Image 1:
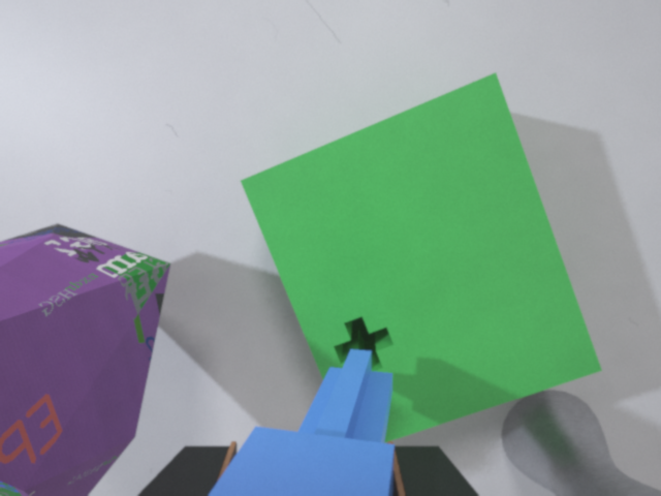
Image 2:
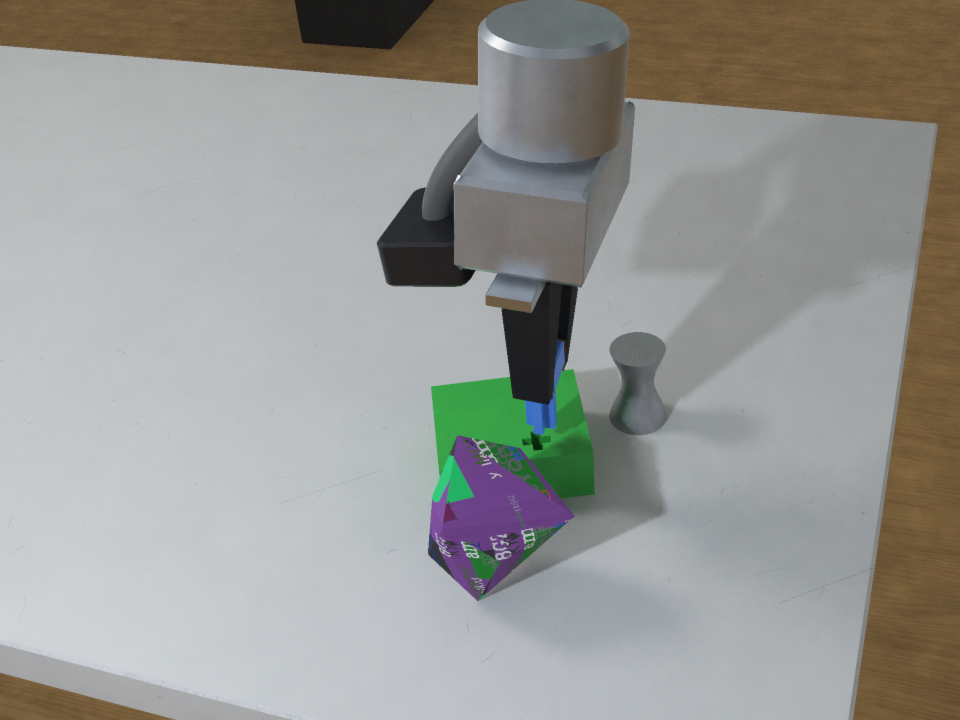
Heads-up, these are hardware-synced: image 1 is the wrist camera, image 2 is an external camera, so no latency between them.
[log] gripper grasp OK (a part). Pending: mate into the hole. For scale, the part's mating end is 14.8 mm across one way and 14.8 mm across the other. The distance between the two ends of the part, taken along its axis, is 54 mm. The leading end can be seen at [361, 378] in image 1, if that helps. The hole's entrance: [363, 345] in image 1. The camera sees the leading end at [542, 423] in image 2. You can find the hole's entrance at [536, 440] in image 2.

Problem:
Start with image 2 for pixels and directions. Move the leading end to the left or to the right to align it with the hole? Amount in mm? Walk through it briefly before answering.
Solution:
Leading end at [542, 423], hole at [536, 440]
Gap along the axis ≈ 12.7 mm
Pushed straight in, it lands at [543, 442]
Its miss has a component of 6.3 px to the right
Scale that way ≈ 1.92 px/mm
Offset = 6.3 / 1.92 = 3.3 mm
Final answer: left, 3.3 mm
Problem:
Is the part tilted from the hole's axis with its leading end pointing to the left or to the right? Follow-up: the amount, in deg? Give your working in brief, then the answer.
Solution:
Leading end at [542, 423]
10 mm back along its center line: [541, 411]
If it were straight, that would be at [541, 409]
The difference has a component of 0.1 px to the right
At about 1.97 px/mm, that's 0.1 / 1.97 = 0.1 mm
Its tail end leans asin(0.1 / 10) = 1° that way, so its leading end points to the left
Final answer: left, 1°
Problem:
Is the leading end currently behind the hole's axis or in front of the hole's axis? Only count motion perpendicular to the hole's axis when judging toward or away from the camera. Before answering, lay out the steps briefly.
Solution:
Image 2: leading end at [542, 423], hole at [536, 440]
Image 1: leading end at [361, 378], hole at [363, 345]
Let g be the gap along the axis, d the offset away from image 2's camera, and s the offset to the right in image 2
s ≈ 3.3 mm
In image 2 it looks 8.3 mm out along the axis: 0.74 g + 0.67 d = 8.3
In image 1 it looks -0.7 mm across the axis (right is positive): 0.96 d + 0.28 s = -0.7
Solving: g = 12.7 mm, d = -1.7 mm
Final answer: in front
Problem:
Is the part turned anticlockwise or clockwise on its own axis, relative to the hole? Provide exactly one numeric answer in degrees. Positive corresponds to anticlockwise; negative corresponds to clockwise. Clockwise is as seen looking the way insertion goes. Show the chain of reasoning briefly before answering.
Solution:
Across its leading end, its midline runs from [529, 421] to [555, 426]
Matched to the hole, that would run from [528, 425] to [555, 422]
So it's rolled about 22° clockwise
Final answer: -22
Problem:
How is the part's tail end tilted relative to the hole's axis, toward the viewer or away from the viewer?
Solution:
toward
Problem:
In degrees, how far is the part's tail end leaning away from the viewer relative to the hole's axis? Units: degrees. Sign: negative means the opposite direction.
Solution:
-9
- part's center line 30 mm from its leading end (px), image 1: [334, 461]
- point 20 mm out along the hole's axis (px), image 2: [534, 411]
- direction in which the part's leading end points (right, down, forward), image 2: [0.07, 0.67, 0.73]
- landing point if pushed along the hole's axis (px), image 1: [361, 358]
